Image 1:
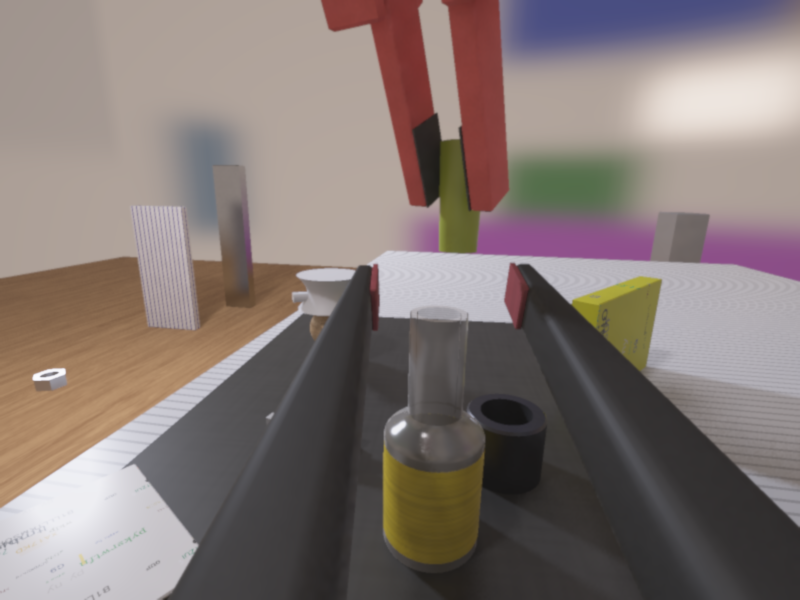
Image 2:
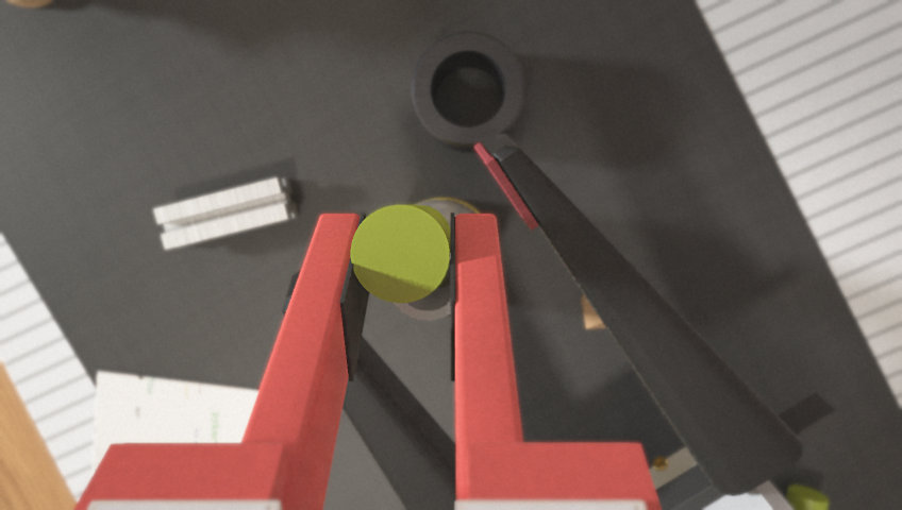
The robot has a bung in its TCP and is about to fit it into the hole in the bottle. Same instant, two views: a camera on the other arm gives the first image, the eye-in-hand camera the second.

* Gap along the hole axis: 20.1 mm
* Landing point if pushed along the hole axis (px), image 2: (426, 230)

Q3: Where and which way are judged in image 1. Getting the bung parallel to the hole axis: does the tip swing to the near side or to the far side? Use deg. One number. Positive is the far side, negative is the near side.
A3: 0
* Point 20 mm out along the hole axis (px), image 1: (441, 255)
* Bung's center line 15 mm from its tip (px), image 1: (459, 207)
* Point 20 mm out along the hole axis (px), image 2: (420, 293)
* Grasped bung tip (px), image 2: (419, 236)

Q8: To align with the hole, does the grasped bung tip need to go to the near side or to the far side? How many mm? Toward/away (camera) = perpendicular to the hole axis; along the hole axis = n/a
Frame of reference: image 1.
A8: 10.7 mm to the near side

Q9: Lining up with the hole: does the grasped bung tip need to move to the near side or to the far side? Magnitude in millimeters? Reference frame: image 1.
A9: 10.7 mm to the near side
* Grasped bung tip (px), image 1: (457, 251)
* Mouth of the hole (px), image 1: (439, 313)
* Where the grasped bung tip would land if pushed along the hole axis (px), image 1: (454, 305)

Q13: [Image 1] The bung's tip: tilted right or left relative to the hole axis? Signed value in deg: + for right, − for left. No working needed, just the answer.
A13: 0
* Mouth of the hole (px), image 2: (427, 280)
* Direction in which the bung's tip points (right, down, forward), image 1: [-0.02, 0.97, 0.25]
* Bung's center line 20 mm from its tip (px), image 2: (410, 245)

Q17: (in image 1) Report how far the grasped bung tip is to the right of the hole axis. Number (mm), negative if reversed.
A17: 5.3

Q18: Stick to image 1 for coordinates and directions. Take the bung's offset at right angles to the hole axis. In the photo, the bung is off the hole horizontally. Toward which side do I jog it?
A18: The left side

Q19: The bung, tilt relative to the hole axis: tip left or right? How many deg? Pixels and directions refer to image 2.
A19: 0 deg
